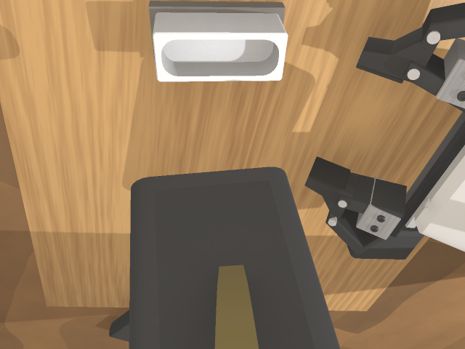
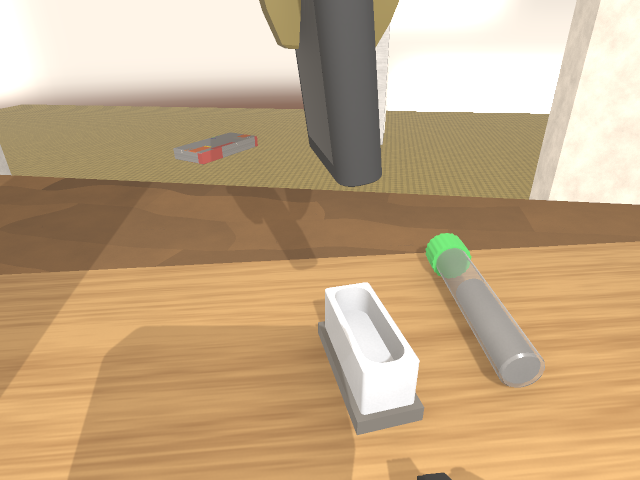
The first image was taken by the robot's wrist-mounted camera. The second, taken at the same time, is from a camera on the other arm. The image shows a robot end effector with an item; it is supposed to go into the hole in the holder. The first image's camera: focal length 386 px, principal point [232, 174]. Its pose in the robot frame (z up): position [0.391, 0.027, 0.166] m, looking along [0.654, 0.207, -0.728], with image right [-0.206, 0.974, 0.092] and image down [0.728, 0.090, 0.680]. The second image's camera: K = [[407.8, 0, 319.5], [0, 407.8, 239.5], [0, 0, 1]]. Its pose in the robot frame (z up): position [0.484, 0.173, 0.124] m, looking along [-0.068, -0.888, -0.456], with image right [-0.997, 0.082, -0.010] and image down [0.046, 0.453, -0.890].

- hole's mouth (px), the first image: [220, 58]
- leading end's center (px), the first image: [210, 185]
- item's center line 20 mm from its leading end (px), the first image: [219, 248]
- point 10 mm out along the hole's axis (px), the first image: [222, 71]
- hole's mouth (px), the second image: [366, 320]
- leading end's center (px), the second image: [341, 159]
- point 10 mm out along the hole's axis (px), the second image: [367, 298]
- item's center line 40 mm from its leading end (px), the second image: [327, 20]
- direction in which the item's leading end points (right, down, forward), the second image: [0.13, 0.83, 0.54]
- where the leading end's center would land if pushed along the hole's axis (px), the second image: [339, 312]
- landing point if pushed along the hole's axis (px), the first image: [202, 78]
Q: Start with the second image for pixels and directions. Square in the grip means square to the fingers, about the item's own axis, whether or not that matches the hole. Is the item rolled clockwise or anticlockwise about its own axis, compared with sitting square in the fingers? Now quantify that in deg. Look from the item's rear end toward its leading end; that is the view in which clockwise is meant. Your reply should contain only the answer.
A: clockwise, 3.5°
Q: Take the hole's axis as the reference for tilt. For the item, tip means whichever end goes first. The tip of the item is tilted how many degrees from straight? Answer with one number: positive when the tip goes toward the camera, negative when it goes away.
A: -6.5°
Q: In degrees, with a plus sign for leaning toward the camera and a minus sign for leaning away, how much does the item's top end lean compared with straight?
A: +6.5°
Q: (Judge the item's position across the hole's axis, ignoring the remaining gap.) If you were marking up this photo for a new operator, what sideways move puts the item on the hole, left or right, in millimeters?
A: Right, 10.4 mm
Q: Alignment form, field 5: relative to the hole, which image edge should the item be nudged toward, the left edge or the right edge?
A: Right edge
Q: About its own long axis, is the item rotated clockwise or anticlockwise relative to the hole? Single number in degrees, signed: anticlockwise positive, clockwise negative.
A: 0.1
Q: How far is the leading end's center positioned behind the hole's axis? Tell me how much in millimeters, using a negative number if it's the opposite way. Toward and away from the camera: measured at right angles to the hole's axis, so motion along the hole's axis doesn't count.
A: 3.9
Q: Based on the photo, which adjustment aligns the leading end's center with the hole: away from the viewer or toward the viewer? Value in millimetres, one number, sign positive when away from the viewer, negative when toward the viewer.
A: -3.9
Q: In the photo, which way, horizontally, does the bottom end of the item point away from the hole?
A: Right
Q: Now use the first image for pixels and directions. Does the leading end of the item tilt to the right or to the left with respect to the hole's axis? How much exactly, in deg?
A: left, 3.1°
